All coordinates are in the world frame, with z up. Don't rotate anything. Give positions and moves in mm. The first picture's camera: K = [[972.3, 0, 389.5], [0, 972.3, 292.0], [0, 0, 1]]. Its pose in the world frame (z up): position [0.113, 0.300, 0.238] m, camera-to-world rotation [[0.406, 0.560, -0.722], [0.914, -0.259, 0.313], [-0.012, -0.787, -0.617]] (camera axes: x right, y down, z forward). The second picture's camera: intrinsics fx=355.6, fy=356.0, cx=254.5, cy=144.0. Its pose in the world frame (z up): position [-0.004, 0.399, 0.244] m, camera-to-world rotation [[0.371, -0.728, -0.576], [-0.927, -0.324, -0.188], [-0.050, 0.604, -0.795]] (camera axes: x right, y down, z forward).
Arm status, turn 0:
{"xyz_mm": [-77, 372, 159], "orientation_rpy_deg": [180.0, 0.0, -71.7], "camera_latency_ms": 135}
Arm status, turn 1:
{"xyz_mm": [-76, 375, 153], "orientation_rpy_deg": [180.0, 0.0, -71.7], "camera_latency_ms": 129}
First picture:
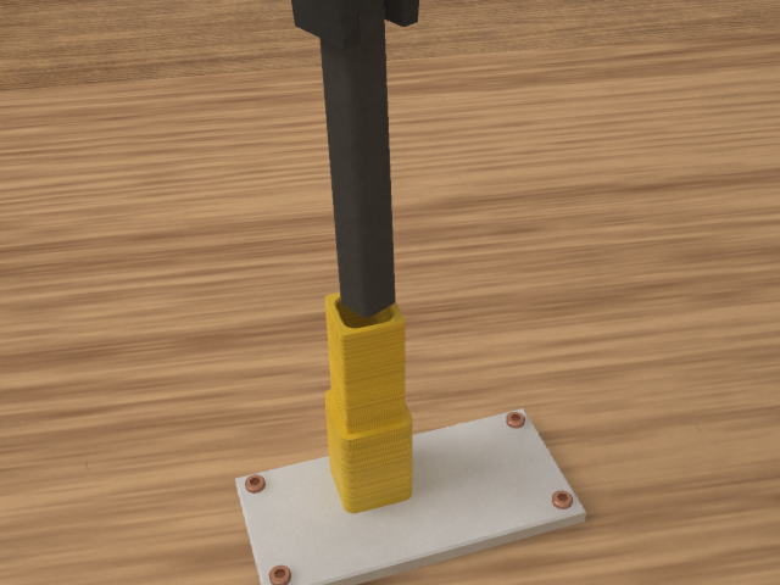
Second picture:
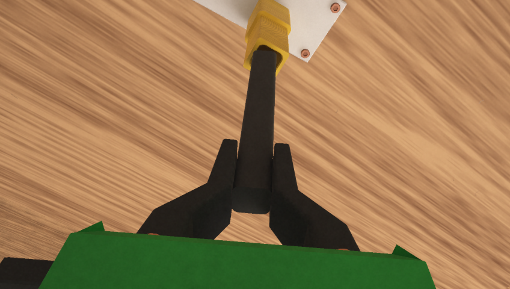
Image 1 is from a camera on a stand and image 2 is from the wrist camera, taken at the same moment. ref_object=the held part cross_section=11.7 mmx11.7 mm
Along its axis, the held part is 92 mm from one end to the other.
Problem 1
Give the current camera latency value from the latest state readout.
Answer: 129 ms
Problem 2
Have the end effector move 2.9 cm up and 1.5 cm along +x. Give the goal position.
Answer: [-61, 375, 182]
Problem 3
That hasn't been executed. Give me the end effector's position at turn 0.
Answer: [-77, 372, 159]
